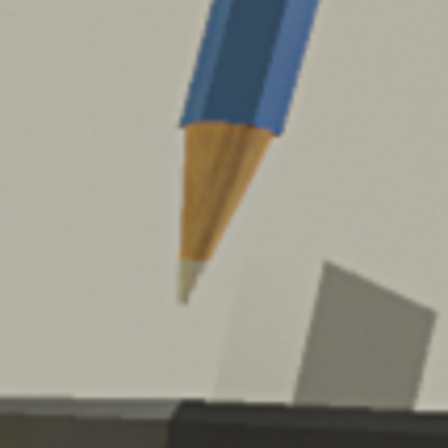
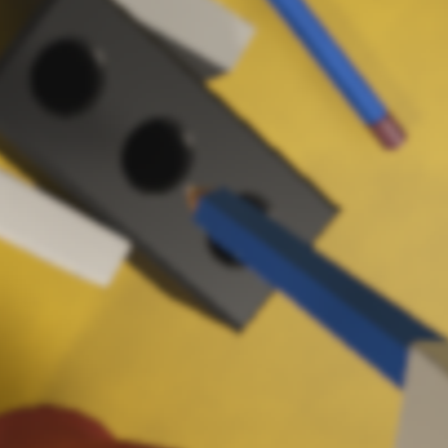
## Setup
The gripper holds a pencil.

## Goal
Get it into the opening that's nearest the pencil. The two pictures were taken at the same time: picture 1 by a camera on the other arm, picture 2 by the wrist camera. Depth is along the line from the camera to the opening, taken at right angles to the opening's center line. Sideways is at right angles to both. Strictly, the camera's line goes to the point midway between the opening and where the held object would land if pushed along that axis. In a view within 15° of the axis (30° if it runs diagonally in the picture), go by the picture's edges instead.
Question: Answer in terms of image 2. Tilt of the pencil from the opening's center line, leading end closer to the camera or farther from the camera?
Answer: Farther
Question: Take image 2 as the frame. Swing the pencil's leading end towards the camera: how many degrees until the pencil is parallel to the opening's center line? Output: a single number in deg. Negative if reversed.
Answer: 7
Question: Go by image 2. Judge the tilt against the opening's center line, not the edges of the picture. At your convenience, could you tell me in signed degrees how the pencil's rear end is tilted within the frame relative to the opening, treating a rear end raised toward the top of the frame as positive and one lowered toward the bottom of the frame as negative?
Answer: -6°
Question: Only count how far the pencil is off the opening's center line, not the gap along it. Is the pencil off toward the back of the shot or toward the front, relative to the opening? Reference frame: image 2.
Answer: Toward the back
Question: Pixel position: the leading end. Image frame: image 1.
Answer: (182, 304)
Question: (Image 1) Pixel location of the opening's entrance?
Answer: (167, 404)
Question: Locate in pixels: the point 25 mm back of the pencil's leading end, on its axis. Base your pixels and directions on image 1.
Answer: (248, 60)
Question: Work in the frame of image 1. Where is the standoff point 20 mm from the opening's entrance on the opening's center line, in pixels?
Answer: (183, 204)
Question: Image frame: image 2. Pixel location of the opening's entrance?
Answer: (157, 155)
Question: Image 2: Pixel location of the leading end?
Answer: (188, 189)
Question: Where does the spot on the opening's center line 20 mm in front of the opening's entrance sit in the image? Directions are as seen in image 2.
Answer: (204, 170)
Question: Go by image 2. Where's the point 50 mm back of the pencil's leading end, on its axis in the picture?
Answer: (282, 260)
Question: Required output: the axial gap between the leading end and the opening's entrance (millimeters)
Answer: 10.5 mm
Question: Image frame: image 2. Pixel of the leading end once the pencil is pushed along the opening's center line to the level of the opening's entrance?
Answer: (164, 181)
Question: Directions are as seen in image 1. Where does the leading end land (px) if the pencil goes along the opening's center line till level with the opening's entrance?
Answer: (174, 405)
